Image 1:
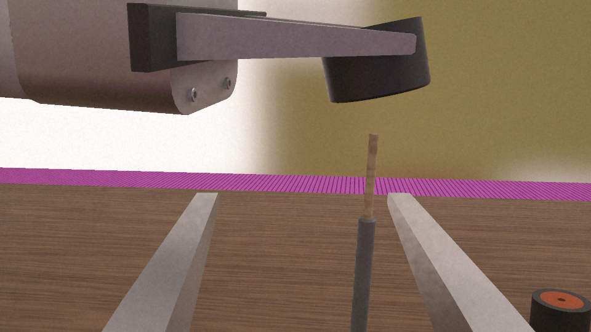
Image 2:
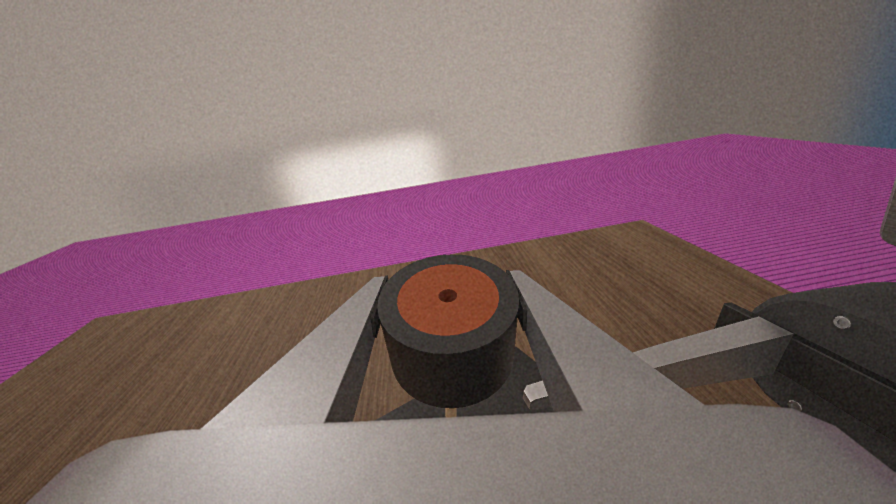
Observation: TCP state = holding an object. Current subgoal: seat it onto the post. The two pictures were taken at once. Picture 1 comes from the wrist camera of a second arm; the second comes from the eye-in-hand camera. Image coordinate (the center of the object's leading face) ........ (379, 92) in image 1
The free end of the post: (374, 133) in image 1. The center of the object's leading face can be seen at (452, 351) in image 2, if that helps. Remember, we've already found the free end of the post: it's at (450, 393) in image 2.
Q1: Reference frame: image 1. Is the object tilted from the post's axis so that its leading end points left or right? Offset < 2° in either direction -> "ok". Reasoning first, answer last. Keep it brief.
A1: Leading end at (379, 92)
20 mm back along its center line: (369, 34)
If it were straight, that would be at (384, 32)
The difference has a component of 14.5 px left
At about 3.01 px/mm, that's 14.5 / 3.01 = 4.8 mm
Its back end leans asin(4.8 / 20) = 14° that way, so its leading end points right
=> right

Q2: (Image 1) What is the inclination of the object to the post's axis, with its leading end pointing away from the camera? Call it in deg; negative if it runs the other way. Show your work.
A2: If it were straight, the object would be seen about 82° from end-on
It's seen about 84° from end-on
Its back end leans 84 - 82 = 2° farther from the camera, so its leading end points closer to the camera
=> -2

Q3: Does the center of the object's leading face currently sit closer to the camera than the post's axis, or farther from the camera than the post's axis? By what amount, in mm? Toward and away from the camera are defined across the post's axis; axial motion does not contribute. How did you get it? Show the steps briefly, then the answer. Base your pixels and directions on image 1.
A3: Image 1: leading end at (379, 92), post at (374, 133)
Image 2: leading end at (452, 351), post at (450, 393)
Let g be the gap along the axis, d the offset away from image 1's camera, and s the offset to the right in image 1
s ≈ 0.7 mm
In image 1 it looks 14.2 mm out along the axis: 0.98 g + 0.22 d = 14.2
In image 2 it looks 1.2 mm across the axis (right is positive): -1.0 d - 0.04 s = 1.2
Solving: g = 14.8 mm, d = -1.2 mm
=> closer, 1.2 mm

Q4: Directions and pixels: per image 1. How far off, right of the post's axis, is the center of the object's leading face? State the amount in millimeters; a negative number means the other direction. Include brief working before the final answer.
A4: Leading end at (379, 92), post at (374, 133)
Gap along the axis ≈ 14.8 mm
Pushed straight on, it lands at (375, 134)
Its miss has a component of 1.9 px right
Scale that way ≈ 2.85 px/mm
Offset = 1.9 / 2.85 = 0.7 mm
=> 0.7

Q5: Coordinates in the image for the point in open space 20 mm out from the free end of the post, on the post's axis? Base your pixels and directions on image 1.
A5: (378, 77)

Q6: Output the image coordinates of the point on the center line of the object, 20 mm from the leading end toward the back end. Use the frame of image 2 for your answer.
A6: (448, 301)

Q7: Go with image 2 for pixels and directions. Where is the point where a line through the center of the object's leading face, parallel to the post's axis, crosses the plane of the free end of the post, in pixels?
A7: (453, 391)
